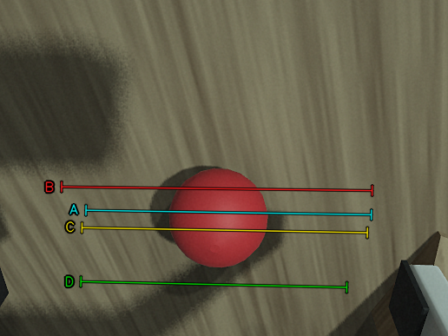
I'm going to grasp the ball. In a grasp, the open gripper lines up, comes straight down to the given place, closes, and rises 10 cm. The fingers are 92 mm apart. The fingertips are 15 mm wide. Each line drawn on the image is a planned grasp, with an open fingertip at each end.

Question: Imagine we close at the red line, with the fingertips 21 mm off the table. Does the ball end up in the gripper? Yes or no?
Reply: No
